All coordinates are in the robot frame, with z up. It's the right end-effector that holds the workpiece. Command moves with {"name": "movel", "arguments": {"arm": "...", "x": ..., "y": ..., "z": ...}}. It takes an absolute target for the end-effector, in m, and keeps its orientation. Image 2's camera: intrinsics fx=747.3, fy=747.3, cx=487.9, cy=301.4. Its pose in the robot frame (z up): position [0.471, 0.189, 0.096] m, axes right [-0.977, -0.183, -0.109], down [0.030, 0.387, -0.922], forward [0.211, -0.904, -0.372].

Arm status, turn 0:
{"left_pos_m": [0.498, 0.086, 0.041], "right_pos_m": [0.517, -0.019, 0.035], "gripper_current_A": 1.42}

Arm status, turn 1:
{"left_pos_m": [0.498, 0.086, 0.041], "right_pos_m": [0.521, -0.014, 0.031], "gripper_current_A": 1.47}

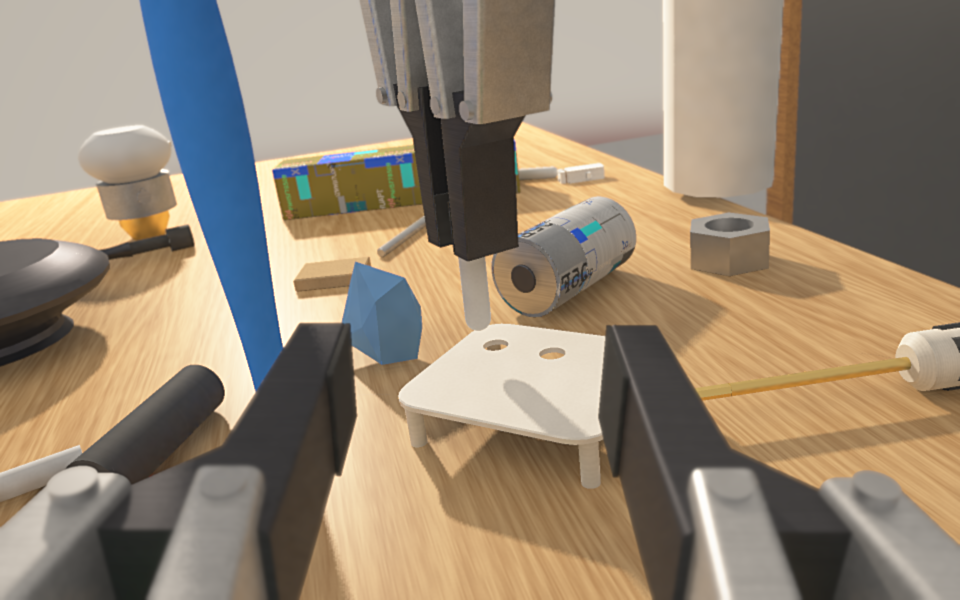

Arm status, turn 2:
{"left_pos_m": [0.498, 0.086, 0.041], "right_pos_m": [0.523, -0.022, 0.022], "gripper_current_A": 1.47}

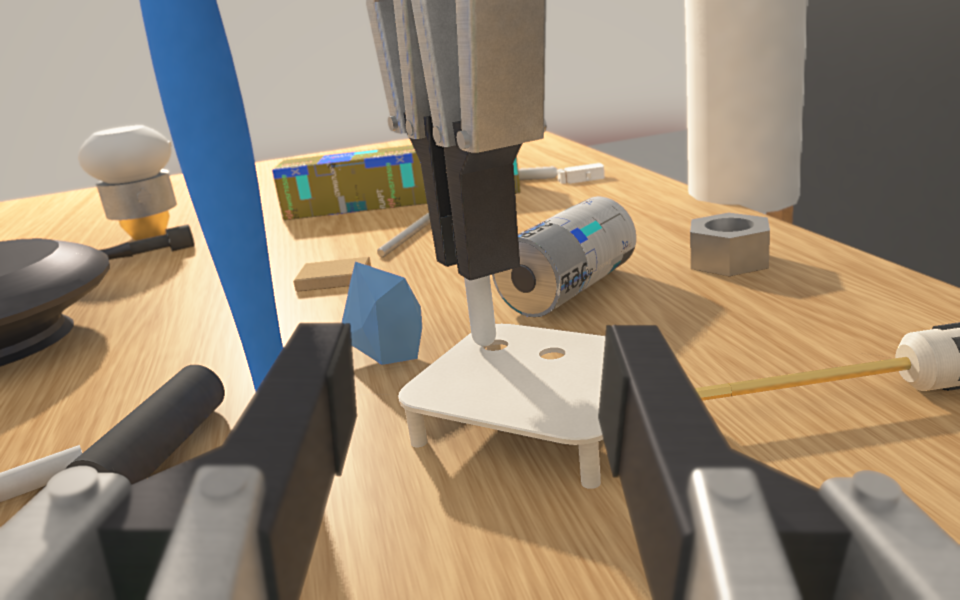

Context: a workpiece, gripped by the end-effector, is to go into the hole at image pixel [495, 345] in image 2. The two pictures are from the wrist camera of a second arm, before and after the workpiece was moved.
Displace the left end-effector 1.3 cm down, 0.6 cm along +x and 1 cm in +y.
{"name": "movel", "arguments": {"arm": "left", "x": 0.504, "y": 0.096, "z": 0.028}}

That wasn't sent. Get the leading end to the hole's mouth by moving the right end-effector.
{"name": "movel", "arguments": {"arm": "right", "x": 0.520, "y": -0.022, "z": 0.022}}
